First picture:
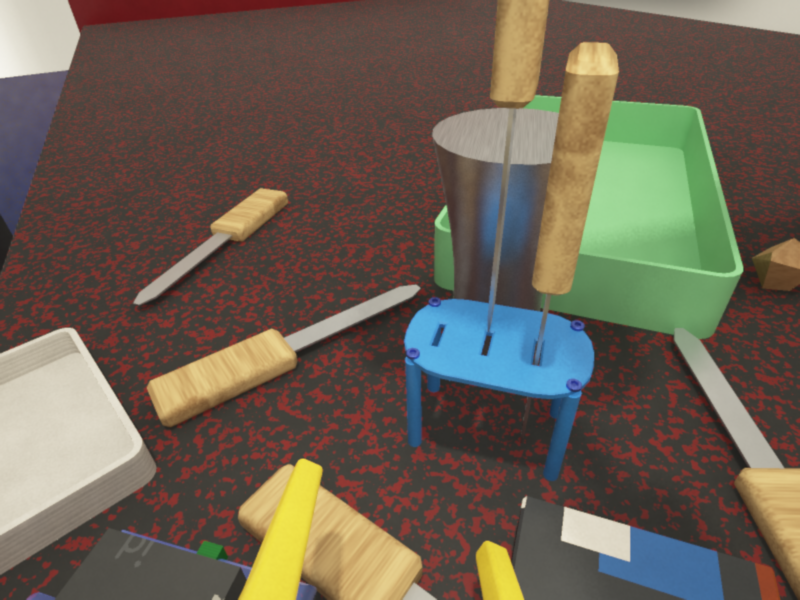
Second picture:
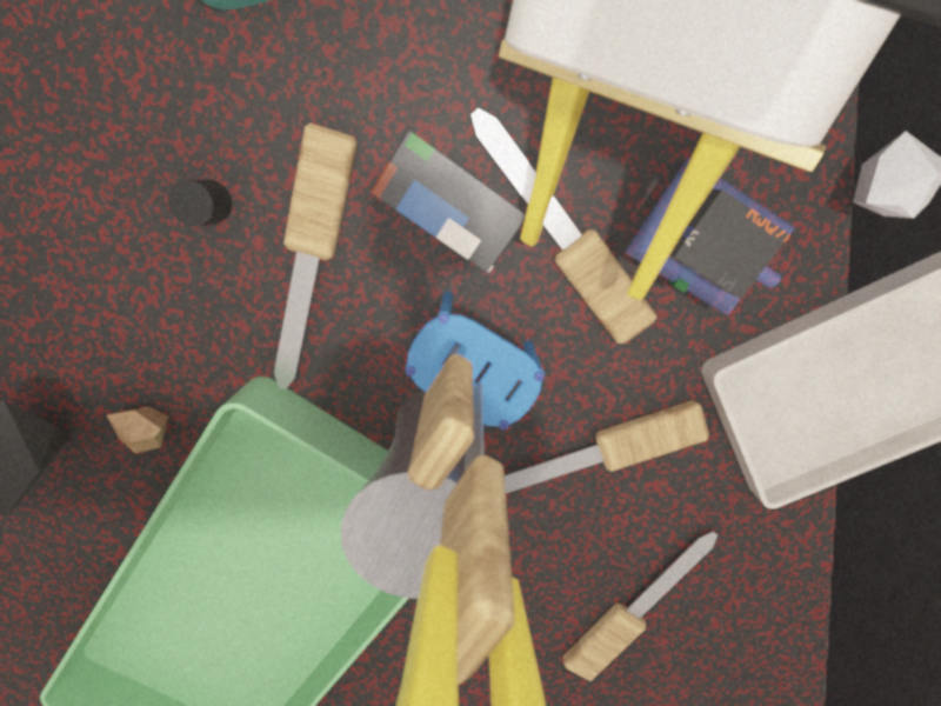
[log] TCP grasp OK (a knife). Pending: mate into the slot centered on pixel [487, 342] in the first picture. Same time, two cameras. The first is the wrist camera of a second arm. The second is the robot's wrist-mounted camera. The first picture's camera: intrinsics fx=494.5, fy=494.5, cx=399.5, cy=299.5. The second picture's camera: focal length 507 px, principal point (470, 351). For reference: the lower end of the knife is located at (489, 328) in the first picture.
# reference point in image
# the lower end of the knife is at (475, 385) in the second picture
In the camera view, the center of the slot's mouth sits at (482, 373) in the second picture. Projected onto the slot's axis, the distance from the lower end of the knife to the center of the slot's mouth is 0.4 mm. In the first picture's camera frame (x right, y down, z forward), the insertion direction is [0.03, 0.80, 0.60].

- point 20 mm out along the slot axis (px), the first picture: (492, 292)
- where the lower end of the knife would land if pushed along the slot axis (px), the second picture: (475, 385)
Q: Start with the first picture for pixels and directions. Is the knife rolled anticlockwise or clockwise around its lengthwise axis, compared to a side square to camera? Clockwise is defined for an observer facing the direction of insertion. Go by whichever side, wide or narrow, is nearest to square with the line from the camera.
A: clockwise
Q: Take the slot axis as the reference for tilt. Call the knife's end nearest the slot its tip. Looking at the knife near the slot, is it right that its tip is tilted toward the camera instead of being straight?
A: Yes
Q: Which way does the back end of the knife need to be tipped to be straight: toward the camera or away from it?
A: The back end needs to be tipped toward the camera.
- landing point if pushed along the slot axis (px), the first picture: (489, 329)
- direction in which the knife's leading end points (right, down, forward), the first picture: [0.02, 0.81, 0.58]
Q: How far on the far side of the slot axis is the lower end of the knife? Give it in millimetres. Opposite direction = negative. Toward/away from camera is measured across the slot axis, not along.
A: 6.5
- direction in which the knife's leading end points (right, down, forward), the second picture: [0.02, -0.35, 0.94]
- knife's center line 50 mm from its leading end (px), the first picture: (504, 186)
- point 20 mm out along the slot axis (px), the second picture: (483, 391)
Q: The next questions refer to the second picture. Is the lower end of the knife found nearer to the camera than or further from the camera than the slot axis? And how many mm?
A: further, 5.5 mm
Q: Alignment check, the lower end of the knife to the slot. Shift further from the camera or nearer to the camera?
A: nearer
